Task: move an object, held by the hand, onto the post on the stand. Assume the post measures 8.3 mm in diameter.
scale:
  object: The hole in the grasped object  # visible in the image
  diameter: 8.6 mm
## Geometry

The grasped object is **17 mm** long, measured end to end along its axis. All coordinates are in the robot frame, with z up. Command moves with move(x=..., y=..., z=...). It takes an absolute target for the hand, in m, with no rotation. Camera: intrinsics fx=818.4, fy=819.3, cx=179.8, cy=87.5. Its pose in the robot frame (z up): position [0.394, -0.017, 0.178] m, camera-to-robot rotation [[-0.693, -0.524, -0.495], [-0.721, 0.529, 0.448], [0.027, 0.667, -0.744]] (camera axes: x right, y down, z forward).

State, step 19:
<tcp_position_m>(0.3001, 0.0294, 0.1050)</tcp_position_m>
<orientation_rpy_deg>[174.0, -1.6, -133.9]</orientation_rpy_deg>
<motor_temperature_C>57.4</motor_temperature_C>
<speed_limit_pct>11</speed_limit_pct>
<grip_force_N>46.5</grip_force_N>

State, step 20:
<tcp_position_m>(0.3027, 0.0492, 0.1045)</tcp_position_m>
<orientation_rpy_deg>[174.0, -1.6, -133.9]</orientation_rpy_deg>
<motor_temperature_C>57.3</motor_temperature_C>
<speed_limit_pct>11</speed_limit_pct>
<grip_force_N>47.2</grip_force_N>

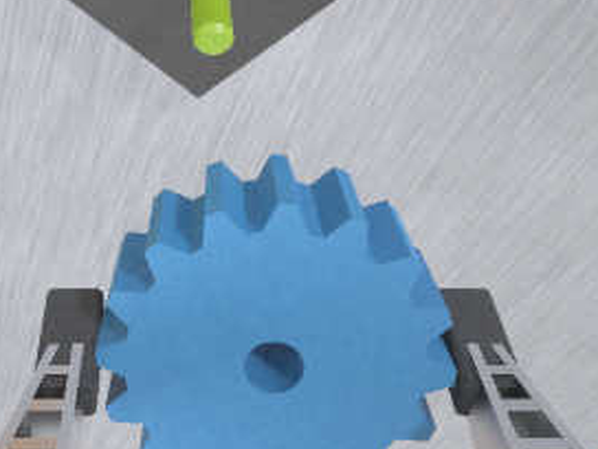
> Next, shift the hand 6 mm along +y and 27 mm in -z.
move(x=0.3027, y=0.0552, z=0.0775)
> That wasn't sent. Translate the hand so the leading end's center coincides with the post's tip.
move(x=0.3139, y=0.0465, z=0.0499)
